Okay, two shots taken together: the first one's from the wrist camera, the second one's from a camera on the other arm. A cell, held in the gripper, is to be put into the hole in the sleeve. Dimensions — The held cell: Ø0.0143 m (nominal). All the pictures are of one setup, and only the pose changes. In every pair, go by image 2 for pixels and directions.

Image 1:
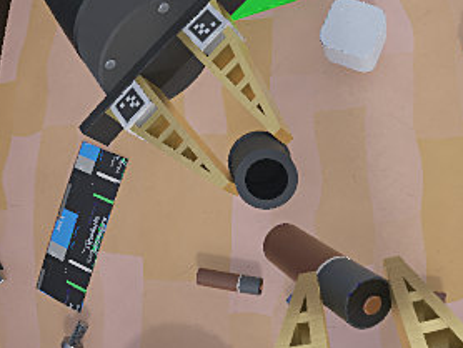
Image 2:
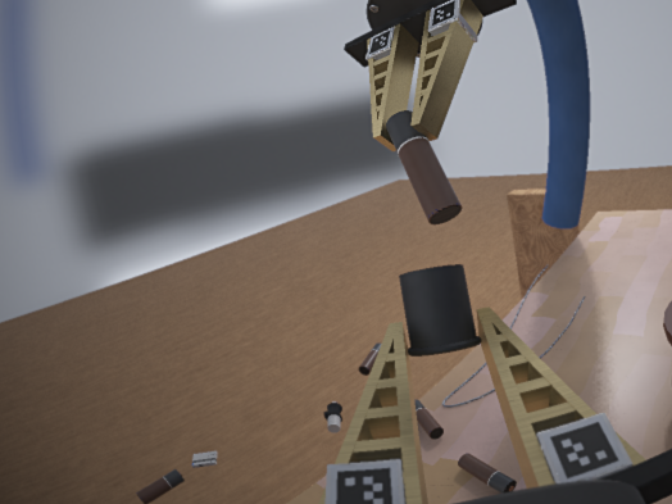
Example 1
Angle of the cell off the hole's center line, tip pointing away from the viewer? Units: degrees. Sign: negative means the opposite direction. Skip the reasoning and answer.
-10
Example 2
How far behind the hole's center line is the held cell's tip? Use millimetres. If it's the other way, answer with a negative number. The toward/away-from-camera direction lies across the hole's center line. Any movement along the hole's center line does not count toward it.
13
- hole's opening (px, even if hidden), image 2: x=431, y=271

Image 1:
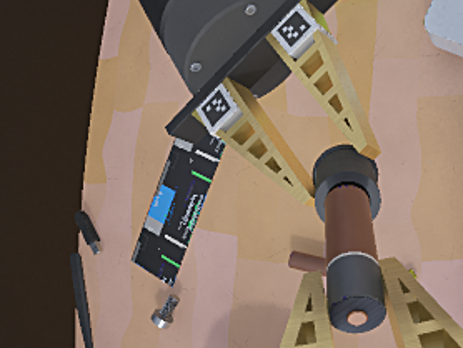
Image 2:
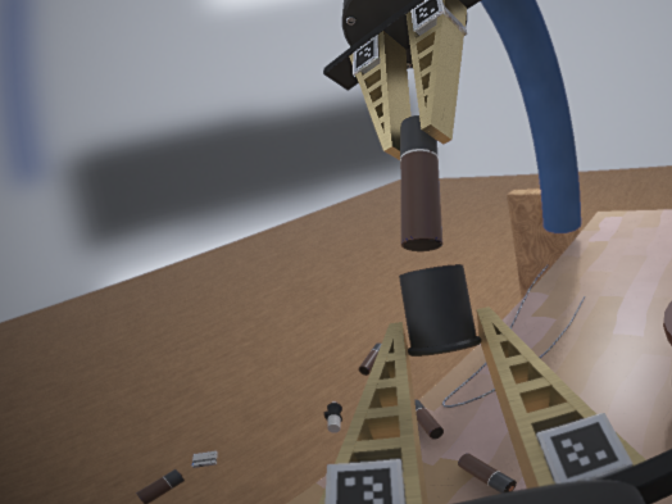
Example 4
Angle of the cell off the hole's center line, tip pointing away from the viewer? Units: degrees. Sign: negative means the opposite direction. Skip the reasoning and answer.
-9
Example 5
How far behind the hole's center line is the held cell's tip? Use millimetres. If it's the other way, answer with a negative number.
-3
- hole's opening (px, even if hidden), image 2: x=431, y=271

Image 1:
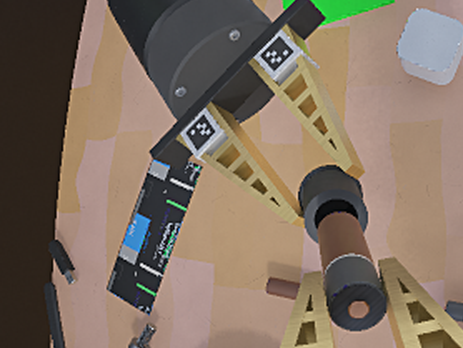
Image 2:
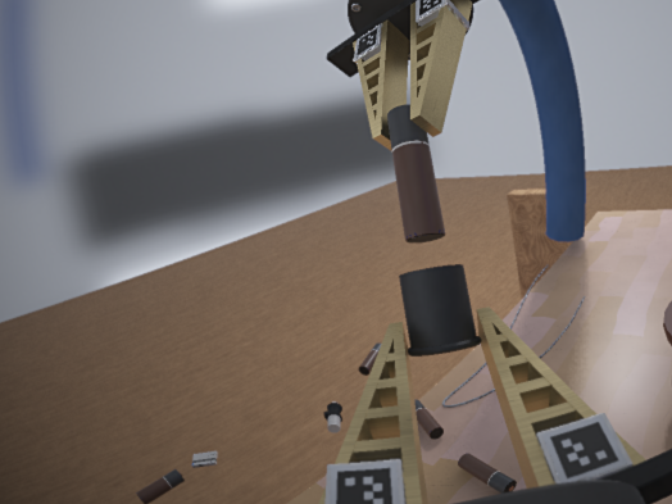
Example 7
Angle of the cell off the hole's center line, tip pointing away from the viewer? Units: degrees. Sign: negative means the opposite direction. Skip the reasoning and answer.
0
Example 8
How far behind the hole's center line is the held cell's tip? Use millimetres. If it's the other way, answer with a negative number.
0
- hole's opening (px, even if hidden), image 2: x=431, y=271

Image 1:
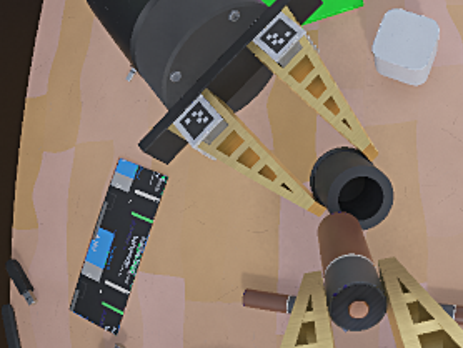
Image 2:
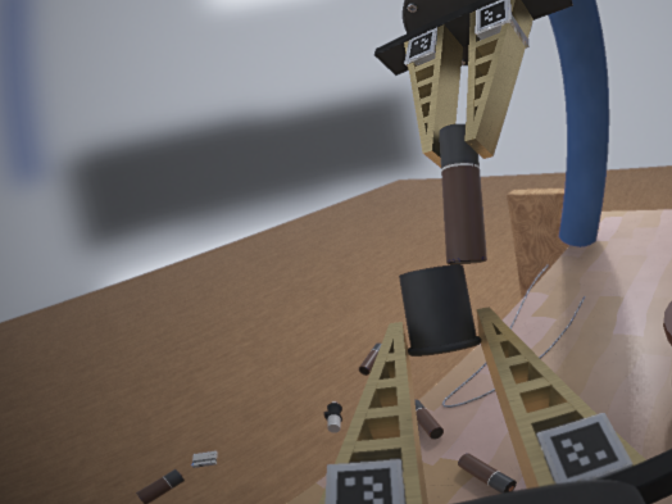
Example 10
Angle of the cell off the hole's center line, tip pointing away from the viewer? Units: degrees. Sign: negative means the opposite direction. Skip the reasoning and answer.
2
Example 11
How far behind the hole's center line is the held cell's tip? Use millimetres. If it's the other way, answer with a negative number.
3
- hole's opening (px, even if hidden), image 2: x=431, y=271
